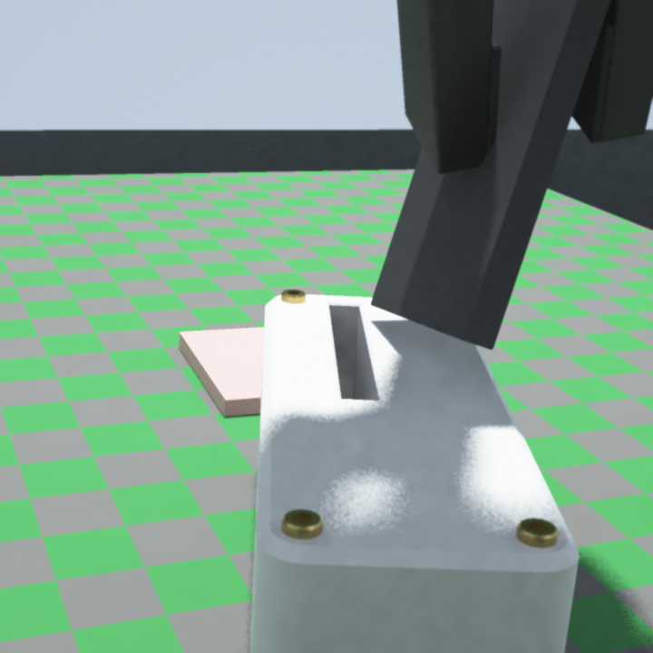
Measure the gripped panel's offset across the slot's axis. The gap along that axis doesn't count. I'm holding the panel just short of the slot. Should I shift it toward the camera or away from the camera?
I should shift it away from the camera.

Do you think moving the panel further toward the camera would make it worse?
Yes

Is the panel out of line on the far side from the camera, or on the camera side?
On the camera side, 6 mm.

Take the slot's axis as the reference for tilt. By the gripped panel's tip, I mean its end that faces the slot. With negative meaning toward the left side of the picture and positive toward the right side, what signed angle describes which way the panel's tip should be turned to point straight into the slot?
+13°

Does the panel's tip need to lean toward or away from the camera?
It needs to lean away from the camera.

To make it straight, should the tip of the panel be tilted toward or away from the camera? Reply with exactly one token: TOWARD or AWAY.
AWAY

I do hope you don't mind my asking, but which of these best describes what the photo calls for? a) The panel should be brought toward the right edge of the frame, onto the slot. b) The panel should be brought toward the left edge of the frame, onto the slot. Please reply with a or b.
b

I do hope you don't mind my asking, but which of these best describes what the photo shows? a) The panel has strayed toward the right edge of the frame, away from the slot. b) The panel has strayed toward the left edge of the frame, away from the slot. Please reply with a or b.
a

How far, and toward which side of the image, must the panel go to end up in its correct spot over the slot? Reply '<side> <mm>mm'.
left 12mm
